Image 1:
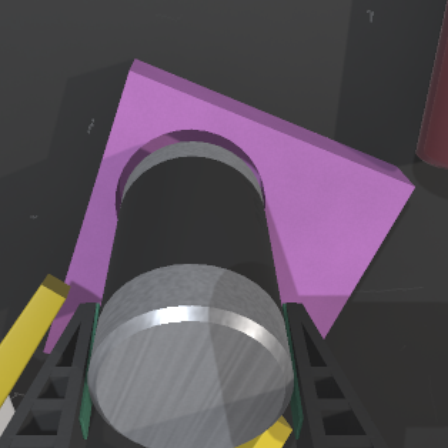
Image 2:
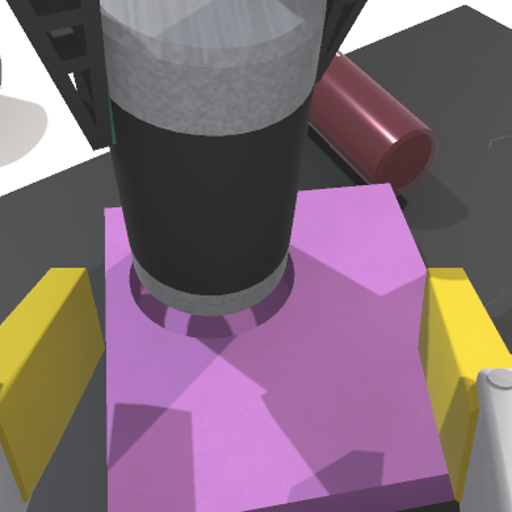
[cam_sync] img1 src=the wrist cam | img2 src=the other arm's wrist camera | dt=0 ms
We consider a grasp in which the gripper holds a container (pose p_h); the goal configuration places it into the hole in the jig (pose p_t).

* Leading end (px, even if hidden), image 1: (192, 206)
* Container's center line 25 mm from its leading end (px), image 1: (192, 250)
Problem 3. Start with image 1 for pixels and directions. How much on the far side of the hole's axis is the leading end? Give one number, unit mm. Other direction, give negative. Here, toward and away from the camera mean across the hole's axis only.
-2
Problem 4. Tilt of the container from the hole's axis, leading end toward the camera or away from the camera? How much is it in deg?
7° toward
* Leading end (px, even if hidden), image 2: (211, 255)
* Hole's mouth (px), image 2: (213, 271)
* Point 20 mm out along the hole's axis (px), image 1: (190, 231)
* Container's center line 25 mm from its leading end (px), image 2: (210, 195)
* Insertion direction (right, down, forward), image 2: [-0.07, 0.61, 0.79]
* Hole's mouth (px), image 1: (190, 206)
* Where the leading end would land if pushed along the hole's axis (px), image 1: (192, 201)
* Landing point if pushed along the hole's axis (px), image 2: (212, 266)
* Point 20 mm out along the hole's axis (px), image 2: (208, 221)
